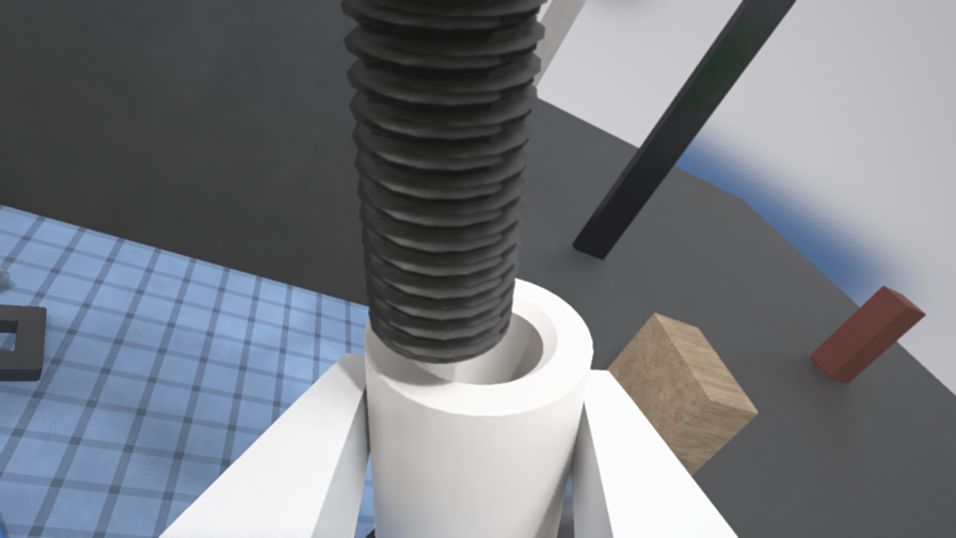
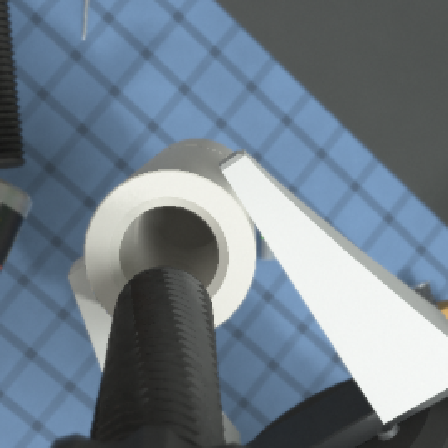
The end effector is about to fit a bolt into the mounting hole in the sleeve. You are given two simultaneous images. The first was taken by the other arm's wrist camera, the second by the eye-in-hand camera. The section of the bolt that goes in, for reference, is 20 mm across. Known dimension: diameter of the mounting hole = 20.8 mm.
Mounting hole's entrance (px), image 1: (478, 331)
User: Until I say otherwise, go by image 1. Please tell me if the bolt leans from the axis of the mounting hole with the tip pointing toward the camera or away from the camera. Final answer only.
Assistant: Away
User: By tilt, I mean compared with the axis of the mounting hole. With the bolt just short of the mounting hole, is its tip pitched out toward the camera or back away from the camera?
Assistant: Back away from the camera
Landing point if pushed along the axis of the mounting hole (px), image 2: (167, 302)
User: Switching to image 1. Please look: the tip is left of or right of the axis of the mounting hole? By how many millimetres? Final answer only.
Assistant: 6 mm left
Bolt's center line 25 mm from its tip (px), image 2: (161, 359)
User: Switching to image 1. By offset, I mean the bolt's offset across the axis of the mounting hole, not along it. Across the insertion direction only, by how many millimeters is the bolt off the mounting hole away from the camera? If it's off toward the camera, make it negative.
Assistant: -7 mm
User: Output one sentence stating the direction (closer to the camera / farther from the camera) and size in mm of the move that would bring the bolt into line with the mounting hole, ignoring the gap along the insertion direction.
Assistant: Move it 7 mm farther from the camera.
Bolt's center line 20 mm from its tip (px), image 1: (442, 189)
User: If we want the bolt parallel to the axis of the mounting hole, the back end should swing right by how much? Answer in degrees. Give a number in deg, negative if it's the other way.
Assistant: 0
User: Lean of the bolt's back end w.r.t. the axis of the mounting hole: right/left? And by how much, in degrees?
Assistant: 0°
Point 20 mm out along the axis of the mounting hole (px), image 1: (486, 215)
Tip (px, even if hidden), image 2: (164, 311)
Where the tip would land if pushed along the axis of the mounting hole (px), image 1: (440, 360)
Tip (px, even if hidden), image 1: (441, 315)
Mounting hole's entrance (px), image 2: (168, 257)
